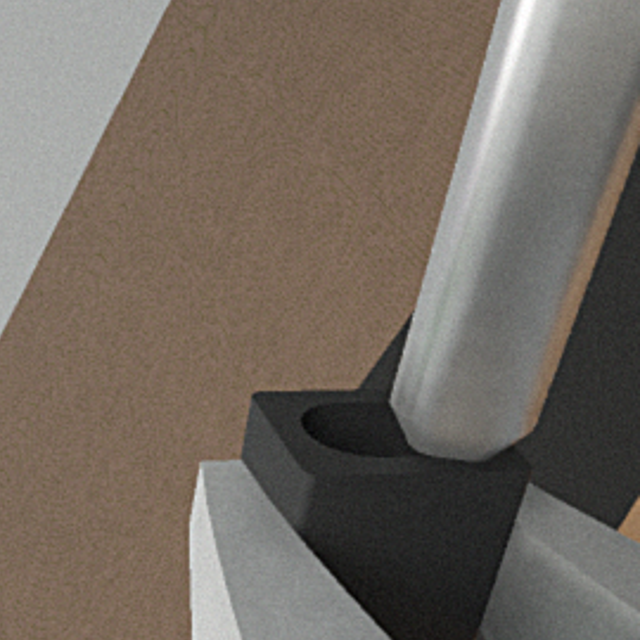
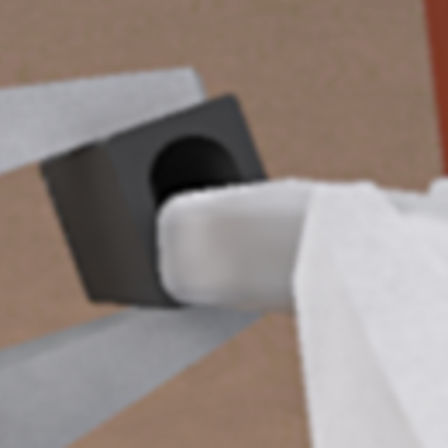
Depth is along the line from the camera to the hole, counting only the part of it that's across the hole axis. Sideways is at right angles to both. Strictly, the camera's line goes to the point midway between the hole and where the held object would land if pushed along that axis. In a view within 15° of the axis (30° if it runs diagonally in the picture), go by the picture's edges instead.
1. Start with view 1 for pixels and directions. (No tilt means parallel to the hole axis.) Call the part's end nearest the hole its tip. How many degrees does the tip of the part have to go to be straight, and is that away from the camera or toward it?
2°, toward the camera
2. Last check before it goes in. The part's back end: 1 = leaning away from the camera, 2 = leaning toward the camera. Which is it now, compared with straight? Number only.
2
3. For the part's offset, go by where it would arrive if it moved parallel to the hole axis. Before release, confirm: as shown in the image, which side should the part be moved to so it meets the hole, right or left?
Left
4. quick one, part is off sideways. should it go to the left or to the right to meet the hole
to the left
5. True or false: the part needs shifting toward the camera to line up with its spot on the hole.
False
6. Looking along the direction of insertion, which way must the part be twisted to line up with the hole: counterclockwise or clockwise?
counterclockwise
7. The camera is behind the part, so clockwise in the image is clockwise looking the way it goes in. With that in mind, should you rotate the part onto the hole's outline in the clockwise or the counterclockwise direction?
Rotate it in the counterclockwise direction.
